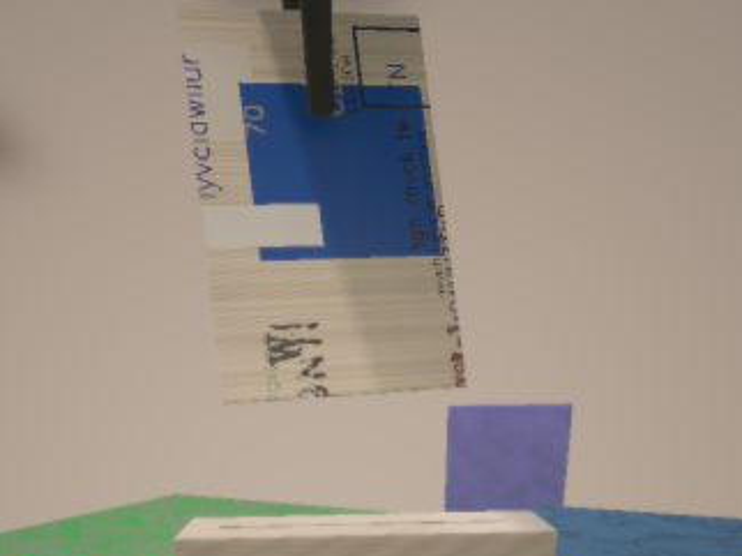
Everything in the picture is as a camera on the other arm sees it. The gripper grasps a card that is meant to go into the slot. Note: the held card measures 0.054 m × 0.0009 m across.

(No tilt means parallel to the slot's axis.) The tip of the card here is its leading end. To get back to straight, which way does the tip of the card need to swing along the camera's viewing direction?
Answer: Away from the camera

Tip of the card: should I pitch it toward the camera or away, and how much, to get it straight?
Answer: Away, 20°

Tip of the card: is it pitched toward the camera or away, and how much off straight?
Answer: Toward, 20°

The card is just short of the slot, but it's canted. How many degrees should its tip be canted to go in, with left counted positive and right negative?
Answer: +6°

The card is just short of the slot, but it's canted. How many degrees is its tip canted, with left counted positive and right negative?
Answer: -6°

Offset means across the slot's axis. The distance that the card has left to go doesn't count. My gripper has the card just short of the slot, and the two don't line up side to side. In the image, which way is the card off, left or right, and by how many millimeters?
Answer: Left, 2 mm

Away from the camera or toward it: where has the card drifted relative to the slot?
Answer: Away from it
